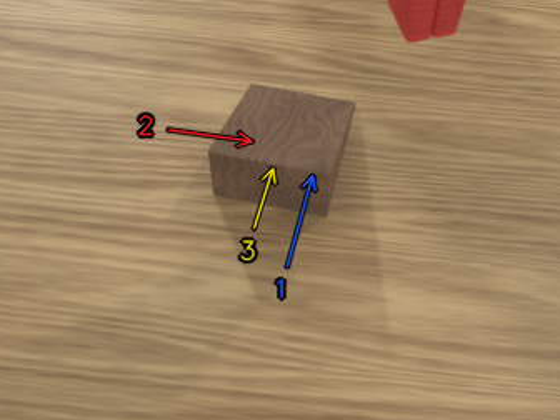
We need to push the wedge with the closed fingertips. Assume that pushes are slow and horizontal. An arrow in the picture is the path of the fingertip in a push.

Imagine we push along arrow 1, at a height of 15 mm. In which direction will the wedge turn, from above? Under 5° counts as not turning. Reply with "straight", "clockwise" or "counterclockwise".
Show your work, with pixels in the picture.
The push goes from (287, 266) to (312, 176).
In the picture, it goes mostly up.
The center of mass is at (282, 149). Projected to the push's height, it's at (282, 142).
The push's line passes right of the center of mass.
Pushing up, right of the center of mass, turns it counterclockwise.
Answer: counterclockwise
